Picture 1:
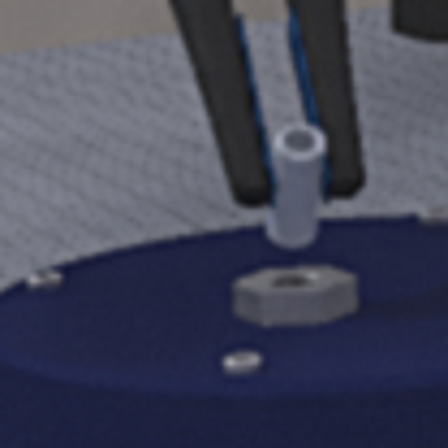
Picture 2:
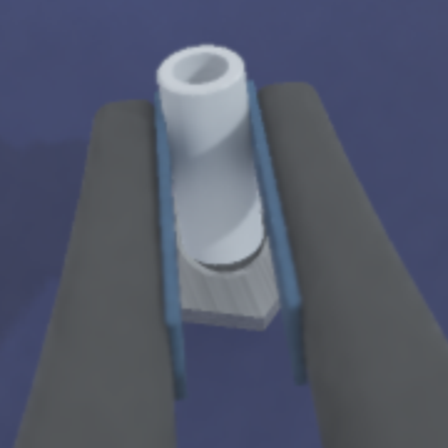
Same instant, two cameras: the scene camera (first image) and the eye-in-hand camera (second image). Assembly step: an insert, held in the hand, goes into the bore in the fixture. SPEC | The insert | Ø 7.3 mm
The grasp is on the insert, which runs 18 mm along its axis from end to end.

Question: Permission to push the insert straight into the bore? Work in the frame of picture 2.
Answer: Not yet. Tilt the insert's rear end 3° to the right and 33° nearer to the camera, pivoting on its bottom. Shift the insert 3 mm further from the camera. Then guide it straight in.
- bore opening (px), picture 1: (294, 279)
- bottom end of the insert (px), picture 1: (291, 229)
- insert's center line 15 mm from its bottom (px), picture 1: (298, 155)
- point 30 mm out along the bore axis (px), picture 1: (282, 77)
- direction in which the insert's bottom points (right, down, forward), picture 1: [-0.01, 0.65, 0.76]
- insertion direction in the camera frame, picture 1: [0.08, 0.96, 0.28]
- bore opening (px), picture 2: (224, 228)
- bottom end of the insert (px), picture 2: (222, 236)
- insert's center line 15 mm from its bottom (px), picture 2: (204, 96)
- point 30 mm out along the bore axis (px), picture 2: (218, 106)
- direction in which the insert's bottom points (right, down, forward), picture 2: [0.10, 0.90, 0.42]
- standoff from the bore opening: 7 mm
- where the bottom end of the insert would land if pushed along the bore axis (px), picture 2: (223, 258)
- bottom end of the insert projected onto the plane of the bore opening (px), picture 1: (293, 275)
